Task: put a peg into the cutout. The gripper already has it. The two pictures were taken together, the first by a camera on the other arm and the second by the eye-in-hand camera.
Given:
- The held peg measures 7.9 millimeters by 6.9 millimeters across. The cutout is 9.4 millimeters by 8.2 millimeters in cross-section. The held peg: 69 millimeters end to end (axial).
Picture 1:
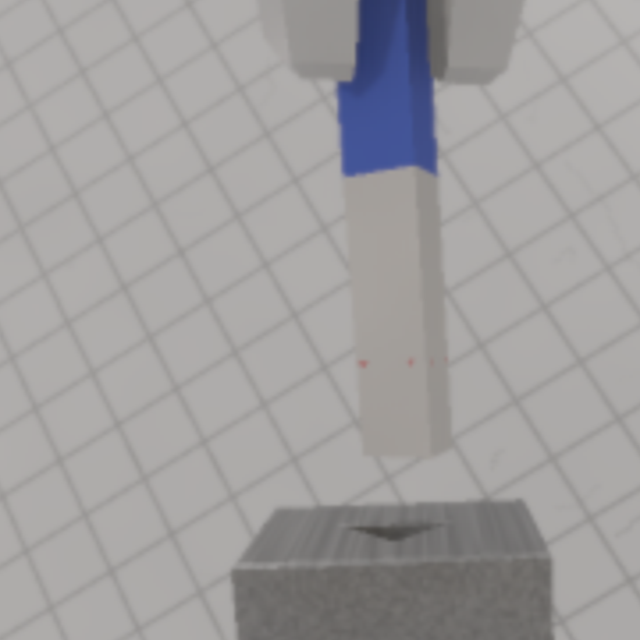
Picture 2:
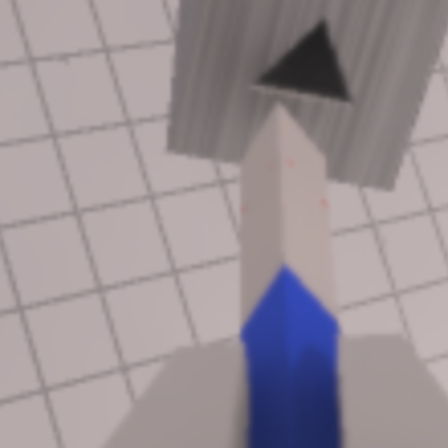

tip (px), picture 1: (415, 454)
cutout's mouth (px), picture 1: (396, 527)
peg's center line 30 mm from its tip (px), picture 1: (391, 61)
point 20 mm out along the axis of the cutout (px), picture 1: (383, 267)
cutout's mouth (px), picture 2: (309, 71)
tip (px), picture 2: (281, 141)
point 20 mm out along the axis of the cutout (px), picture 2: (317, 202)
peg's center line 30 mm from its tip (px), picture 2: (291, 378)
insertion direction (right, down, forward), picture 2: [-0.08, -0.62, 0.78]
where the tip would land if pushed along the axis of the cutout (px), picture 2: (280, 109)
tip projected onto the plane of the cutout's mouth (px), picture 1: (418, 516)
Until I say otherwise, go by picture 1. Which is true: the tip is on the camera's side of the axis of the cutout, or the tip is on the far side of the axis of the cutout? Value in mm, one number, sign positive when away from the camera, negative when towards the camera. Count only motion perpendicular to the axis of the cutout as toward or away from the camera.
4.7
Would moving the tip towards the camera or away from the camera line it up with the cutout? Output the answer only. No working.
towards
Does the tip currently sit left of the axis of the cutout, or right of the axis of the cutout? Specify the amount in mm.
right, 1.9 mm
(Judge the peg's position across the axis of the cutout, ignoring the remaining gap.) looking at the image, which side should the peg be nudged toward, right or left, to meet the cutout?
left
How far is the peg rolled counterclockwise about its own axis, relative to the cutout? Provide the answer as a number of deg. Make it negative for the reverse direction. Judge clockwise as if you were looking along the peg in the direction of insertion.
16.4
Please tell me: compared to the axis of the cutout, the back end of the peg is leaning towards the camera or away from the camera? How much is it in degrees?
away, 1.5°
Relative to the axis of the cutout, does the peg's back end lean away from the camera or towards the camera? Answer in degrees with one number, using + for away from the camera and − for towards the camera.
1.5
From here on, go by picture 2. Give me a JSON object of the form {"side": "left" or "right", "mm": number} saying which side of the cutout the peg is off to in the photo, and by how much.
{"side": "left", "mm": 2.9}
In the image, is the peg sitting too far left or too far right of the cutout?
Left
